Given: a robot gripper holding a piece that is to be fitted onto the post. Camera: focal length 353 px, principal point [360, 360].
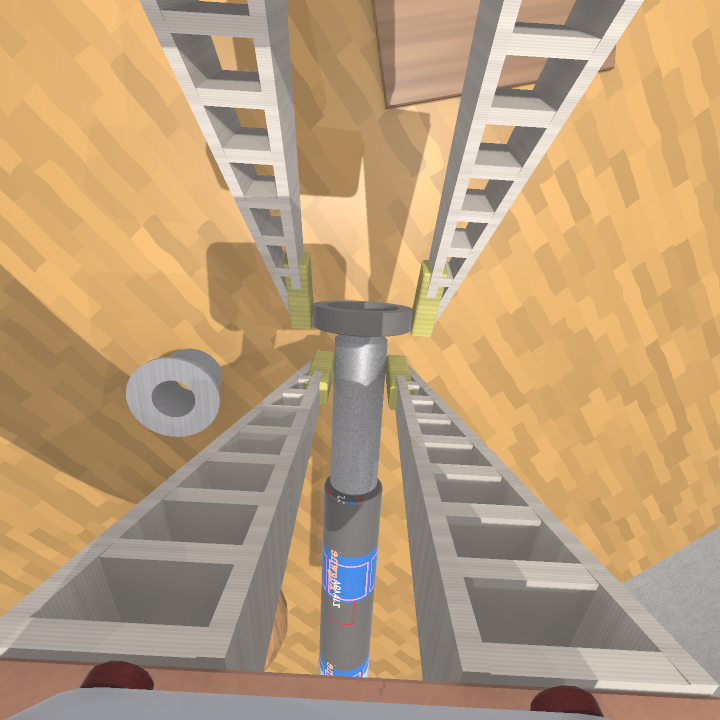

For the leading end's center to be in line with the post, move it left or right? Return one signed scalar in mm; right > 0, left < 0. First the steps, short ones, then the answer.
Leading end at [361, 326], post at [361, 333]
Gap along the axis ≈ 2.7 mm
Pushed straight on, it lands at [361, 334]
Its miss has a component of 0.3 px left
Scale that way ≈ 2.87 px/mm
Offset = 0.3 / 2.87 = 0.1 mm
Final answer: 0.1
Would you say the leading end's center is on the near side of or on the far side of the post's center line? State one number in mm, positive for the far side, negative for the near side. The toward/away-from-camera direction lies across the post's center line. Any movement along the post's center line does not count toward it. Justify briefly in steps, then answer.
Leading end at [361, 326], post at [361, 333]
Gap along the axis ≈ 2.7 mm
Pushed straight on, it lands at [361, 334]
Its miss has a component of 1.5 px to the near side
Scale that way ≈ 0.55 px/mm
Offset = 1.5 / 0.55 = 2.7 mm
Final answer: -2.7
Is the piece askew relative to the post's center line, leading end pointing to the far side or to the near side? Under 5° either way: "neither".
neither
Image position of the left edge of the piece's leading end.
[313, 324]
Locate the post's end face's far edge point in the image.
[361, 329]
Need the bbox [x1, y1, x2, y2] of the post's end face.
[341, 329, 382, 337]
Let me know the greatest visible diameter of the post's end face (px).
41 px
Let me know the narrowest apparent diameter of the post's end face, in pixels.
8 px
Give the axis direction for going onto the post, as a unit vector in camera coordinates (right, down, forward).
[-0.05, 0.96, 0.26]
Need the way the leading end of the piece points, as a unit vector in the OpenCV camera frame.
[-0.05, 0.96, 0.26]
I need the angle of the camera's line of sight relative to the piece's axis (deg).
80°
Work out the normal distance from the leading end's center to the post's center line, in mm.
2.8 mm
